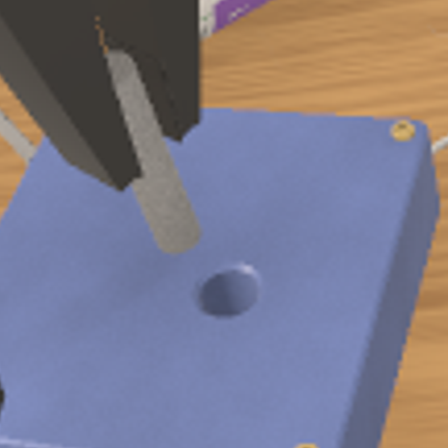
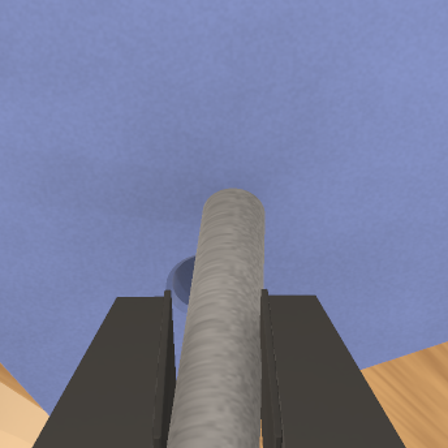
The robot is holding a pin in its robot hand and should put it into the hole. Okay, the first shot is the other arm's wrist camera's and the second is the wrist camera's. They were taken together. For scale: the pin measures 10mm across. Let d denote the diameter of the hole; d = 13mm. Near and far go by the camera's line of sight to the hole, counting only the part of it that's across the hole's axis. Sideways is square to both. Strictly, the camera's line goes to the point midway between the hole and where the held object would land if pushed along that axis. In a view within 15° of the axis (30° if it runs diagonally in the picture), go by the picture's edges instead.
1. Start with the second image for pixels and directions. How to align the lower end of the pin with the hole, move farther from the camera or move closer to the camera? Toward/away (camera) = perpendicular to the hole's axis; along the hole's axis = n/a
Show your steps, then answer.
The second image: tip at [233, 214], hole at [208, 287]
The first image: tip at [179, 235], hole at [228, 290]
Let g be the gap along the axis, d the offset away from the second image's camera, and s the offset to the right in the second image
s ≈ 4.5 mm
In the second image it looks -11.5 mm out along the axis: 0.65 g + 0.76 d - 0.02 s = -11.5
In the first image it looks 14.1 mm out along the axis: 0.69 g - 0.59 d + 0.43 s = 14.1
Solving: g = 2.8 mm, d = -17.4 mm
Final answer: Farther
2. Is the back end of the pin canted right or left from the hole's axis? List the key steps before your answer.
Tip at [233, 214]
30 mm back along its center line: [221, 349]
If it were straight, that would be at [240, 350]
The difference has a component of 18.5 px left
At about 8.0 px/mm, that's 18.5 / 8.0 = 2.3 mm
Its back end leans asin(2.3 / 30) = 4° that way, so its tip points right
Final answer: Left
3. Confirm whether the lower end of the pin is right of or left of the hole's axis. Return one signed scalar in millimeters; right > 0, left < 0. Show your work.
Tip at [233, 214], hole at [208, 287]
Gap along the axis ≈ 2.9 mm
Pushed straight in, it lands at [233, 204]
Its miss has a component of 26.2 px right
Scale that way ≈ 5.88 px/mm
Offset = 26.2 / 5.88 = 4.5 mm
Final answer: 4.5
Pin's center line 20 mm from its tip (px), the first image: [152, 173]
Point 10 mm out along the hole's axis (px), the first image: [218, 257]
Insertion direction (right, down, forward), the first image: [0.05, 0.77, 0.64]
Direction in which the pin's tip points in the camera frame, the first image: [0.10, 0.73, 0.68]
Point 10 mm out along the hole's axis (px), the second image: [208, 326]
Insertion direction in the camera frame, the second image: [-0.01, -0.55, 0.83]
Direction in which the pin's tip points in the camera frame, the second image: [0.07, -0.55, 0.83]
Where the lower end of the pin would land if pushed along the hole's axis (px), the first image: [182, 244]
